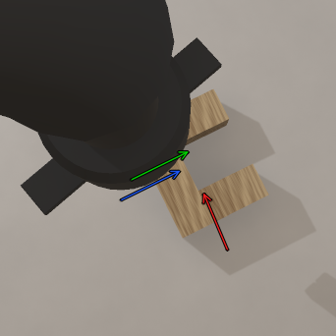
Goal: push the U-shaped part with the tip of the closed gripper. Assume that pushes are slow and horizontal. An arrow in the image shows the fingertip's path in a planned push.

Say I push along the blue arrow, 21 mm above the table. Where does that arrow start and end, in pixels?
From [121, 200] to [179, 171]

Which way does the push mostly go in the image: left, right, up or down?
right

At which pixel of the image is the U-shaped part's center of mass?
[192, 167]

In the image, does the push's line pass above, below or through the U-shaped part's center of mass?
Through it

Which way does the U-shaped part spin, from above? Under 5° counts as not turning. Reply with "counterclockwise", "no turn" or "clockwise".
no turn
